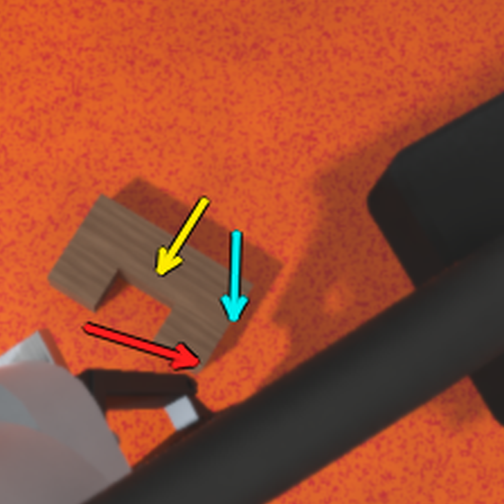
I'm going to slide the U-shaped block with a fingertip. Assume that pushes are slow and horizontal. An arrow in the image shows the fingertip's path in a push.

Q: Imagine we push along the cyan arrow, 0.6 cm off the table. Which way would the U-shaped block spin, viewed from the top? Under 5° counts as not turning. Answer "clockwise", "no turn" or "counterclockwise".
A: clockwise
